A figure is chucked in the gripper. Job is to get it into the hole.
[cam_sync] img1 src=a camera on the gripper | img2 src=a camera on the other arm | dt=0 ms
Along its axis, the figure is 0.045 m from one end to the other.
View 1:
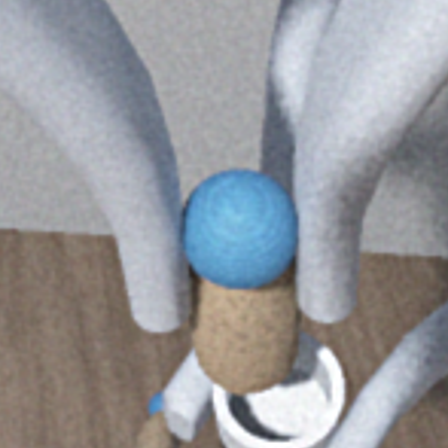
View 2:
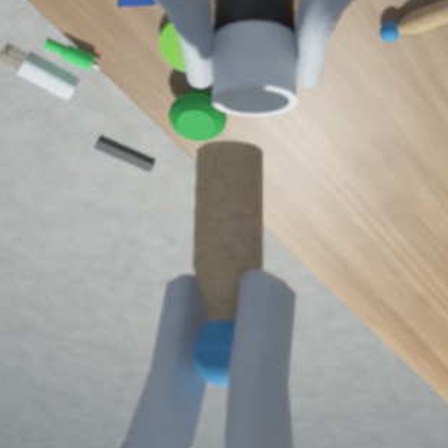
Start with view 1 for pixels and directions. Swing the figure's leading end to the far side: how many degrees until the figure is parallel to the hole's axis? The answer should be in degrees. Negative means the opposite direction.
0
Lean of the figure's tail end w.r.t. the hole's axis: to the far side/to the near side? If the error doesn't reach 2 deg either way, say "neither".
neither
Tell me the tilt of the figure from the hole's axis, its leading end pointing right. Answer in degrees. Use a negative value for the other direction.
0
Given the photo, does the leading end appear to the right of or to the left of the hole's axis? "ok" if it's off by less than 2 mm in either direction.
Left
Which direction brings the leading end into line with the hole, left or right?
Right
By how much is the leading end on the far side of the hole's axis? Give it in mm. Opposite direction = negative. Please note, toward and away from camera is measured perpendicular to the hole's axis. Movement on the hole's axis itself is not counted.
3
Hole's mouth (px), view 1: (278, 389)
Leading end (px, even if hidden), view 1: (246, 345)
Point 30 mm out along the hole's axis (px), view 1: (279, 320)
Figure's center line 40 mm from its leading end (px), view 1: (239, 226)
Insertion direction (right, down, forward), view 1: [-0.03, 0.27, 0.96]
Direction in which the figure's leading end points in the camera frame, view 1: [-0.03, 0.27, 0.96]
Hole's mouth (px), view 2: (254, 102)
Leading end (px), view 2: (229, 149)
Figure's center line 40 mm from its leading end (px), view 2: (226, 355)
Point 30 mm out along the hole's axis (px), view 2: (254, 243)
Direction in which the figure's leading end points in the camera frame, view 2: [0.00, -0.94, 0.33]
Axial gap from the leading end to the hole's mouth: 11 mm
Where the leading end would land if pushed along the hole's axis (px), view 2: (230, 101)
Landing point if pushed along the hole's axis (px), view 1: (248, 368)
